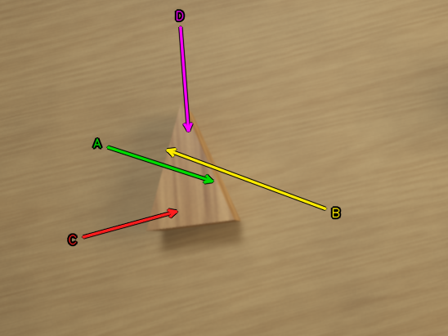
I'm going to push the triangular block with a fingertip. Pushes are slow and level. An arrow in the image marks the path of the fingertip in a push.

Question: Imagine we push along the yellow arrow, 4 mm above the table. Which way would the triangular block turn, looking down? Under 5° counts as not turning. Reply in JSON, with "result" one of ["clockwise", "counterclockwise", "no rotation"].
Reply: {"result": "counterclockwise"}
